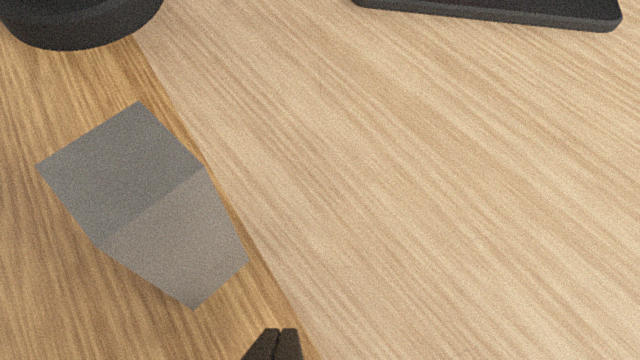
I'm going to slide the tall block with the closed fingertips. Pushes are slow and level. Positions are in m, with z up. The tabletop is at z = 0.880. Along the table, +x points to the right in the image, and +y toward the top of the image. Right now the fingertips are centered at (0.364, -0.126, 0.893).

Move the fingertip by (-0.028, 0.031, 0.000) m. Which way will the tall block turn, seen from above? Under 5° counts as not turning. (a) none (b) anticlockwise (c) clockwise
b
